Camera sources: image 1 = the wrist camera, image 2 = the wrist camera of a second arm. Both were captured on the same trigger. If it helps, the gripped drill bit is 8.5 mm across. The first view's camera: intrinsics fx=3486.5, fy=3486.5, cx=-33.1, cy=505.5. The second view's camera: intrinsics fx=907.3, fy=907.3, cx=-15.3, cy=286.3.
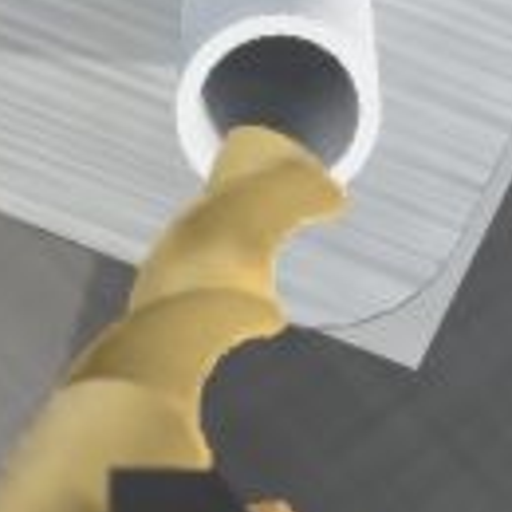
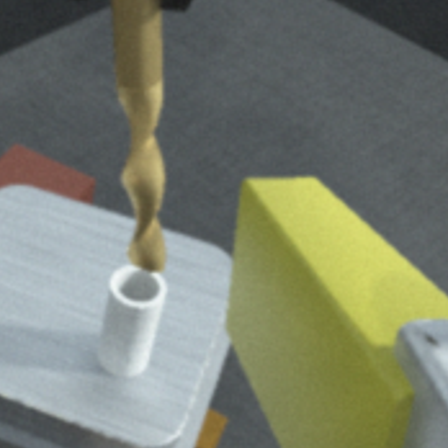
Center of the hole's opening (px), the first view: (277, 112)
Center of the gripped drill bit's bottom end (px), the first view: (287, 172)
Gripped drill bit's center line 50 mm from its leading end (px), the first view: (102, 477)
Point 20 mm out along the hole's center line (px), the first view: (280, 229)
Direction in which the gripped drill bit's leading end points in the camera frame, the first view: [0.26, -0.37, 0.89]
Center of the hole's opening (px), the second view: (138, 286)
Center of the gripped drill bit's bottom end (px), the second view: (146, 264)
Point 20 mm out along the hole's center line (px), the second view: (152, 223)
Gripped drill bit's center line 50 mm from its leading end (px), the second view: (138, 67)
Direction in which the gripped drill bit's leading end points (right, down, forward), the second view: [0.15, 0.70, 0.70]
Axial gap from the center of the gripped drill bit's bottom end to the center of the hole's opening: 8 mm
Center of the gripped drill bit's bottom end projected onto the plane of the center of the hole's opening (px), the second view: (141, 289)
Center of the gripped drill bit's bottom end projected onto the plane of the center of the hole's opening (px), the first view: (286, 127)
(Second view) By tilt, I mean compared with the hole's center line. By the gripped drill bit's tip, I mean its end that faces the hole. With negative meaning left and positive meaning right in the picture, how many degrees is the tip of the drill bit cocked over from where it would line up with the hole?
11°
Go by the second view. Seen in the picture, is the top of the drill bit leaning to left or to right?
left
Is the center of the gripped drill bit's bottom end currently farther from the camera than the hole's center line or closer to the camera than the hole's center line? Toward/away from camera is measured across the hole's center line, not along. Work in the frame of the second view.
Closer
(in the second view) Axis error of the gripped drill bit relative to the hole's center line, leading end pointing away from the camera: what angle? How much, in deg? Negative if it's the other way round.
-1
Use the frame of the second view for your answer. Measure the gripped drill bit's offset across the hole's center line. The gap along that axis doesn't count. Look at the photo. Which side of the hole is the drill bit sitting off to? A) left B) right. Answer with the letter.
B
